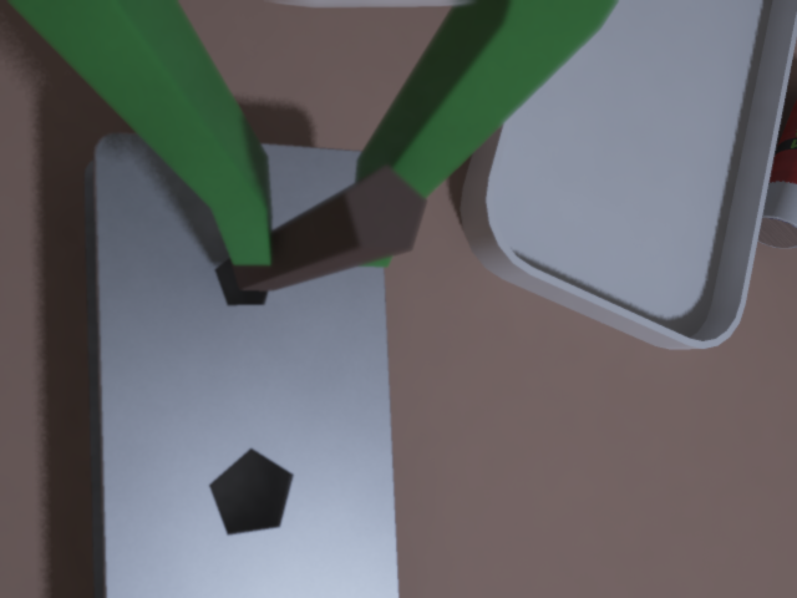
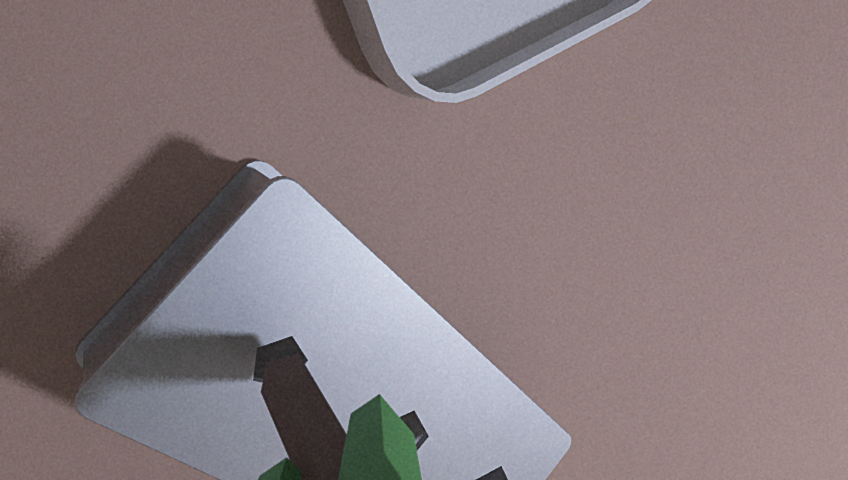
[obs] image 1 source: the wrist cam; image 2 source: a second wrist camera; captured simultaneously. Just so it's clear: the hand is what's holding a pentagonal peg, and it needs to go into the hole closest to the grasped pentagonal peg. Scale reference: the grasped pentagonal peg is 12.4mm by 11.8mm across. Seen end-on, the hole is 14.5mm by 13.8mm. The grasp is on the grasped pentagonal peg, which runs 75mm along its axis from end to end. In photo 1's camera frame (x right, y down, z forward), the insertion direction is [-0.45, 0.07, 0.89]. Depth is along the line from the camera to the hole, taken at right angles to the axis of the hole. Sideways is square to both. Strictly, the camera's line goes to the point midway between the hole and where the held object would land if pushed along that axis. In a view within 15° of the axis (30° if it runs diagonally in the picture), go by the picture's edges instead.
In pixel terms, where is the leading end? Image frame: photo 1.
(256, 267)
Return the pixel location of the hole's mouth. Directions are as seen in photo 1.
(245, 279)
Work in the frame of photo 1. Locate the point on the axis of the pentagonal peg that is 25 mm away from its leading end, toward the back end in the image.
(287, 254)
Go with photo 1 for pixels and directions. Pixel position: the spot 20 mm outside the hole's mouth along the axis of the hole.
(271, 270)
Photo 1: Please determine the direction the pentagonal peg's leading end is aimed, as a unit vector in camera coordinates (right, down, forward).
[-0.41, 0.07, 0.91]
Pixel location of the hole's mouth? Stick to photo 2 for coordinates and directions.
(279, 362)
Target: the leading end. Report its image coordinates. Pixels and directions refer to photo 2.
(285, 376)
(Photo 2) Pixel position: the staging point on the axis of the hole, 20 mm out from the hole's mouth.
(305, 403)
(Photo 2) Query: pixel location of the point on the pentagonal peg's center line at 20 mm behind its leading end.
(311, 426)
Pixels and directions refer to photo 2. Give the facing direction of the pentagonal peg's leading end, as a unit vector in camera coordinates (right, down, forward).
[-0.47, -0.32, 0.83]
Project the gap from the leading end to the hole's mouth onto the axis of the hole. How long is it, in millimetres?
9 mm
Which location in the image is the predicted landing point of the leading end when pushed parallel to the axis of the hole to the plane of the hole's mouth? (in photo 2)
(274, 358)
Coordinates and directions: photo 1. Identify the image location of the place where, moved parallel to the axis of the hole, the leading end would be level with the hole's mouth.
(245, 271)
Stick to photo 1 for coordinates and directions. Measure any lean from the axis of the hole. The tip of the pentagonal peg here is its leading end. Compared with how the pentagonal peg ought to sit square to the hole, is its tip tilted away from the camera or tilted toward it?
Away from the camera
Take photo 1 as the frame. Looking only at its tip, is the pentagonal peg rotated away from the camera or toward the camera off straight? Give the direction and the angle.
Away from the camera, 3°
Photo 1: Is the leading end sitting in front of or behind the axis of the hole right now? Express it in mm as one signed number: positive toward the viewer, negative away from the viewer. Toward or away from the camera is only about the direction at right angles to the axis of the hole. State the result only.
-1
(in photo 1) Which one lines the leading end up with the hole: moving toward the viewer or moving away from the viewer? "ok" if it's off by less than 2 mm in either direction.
ok
